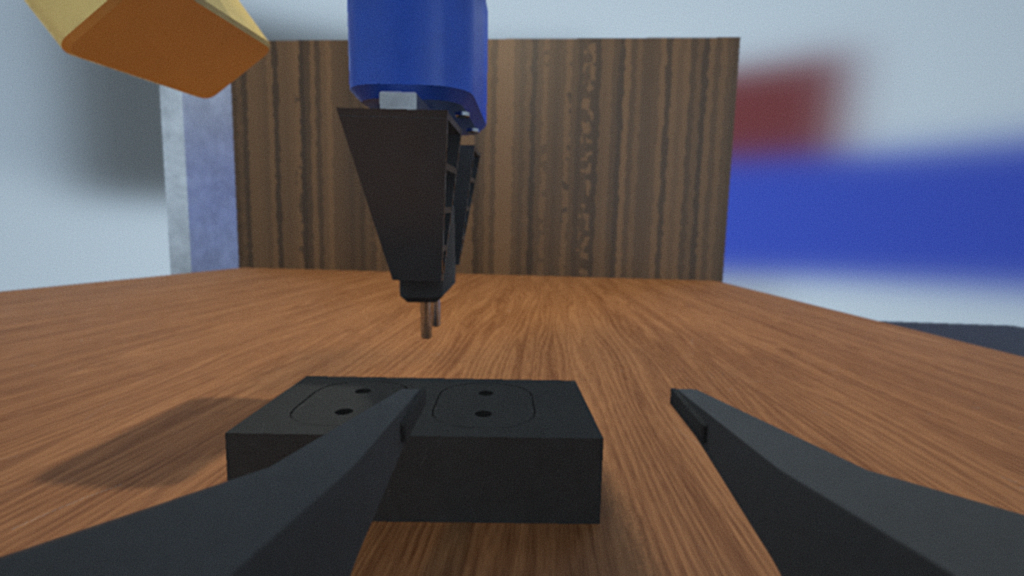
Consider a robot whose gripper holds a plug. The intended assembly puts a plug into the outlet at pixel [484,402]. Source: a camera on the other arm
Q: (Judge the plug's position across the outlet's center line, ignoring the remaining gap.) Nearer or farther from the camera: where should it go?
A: nearer

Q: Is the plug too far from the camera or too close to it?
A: Too far from the camera, by 40 mm.

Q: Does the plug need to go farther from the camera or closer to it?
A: Closer to the camera, by 40 mm.

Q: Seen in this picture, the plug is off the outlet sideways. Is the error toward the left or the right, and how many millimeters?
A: Toward the left, 20 mm

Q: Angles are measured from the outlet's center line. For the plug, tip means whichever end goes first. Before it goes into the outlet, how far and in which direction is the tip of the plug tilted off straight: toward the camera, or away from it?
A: 2.8° away from the camera

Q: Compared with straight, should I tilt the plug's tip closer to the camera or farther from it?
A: Closer to the camera.
